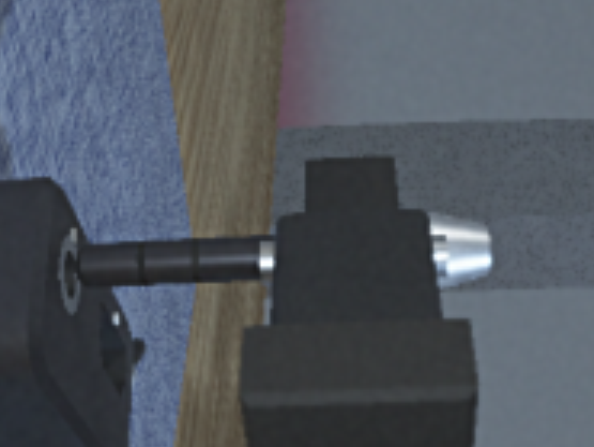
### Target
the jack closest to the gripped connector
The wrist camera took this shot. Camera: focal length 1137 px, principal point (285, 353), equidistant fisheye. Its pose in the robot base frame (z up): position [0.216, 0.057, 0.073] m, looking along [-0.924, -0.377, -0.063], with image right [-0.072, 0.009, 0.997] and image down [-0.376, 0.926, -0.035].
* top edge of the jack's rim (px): (68, 250)
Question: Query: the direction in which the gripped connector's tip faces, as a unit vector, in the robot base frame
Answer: [0.00, 0.00, -1.00]
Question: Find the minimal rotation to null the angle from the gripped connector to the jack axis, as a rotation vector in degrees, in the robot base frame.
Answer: [0, 0, 0]
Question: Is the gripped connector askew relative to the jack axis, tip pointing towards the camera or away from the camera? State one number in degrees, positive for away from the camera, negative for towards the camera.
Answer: 0
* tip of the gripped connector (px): (79, 266)
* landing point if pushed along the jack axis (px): (66, 267)
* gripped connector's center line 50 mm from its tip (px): (435, 251)
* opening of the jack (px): (70, 274)
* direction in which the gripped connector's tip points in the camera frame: [-1.00, 0.04, 0.06]
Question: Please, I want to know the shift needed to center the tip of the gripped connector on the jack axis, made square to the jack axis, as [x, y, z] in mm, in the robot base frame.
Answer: [-2.3, 0.1, 0.0]
